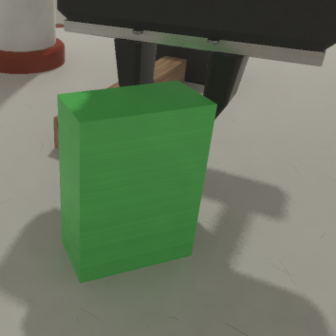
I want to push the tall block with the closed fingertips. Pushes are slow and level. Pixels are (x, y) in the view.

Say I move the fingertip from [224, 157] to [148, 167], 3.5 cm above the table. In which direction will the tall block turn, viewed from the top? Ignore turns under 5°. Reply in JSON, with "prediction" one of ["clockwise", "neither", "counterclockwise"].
{"prediction": "counterclockwise"}
